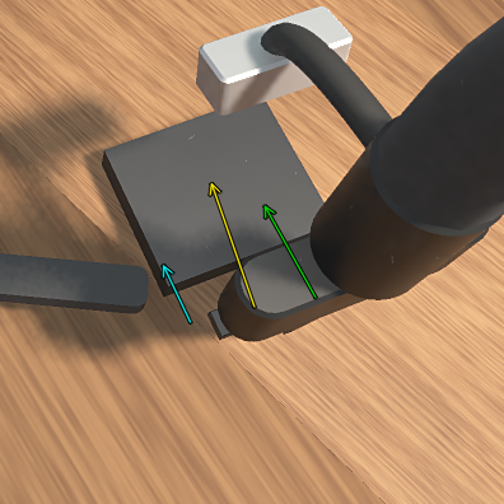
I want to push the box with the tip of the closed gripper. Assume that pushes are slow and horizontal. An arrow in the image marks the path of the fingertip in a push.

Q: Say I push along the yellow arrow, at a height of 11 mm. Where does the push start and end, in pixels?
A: From (254, 307) to (211, 183)

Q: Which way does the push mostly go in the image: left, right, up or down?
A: up

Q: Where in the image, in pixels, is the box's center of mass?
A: (214, 192)

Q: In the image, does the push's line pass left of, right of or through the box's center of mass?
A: Through it

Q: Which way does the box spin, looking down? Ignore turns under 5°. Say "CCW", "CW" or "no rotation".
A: no rotation
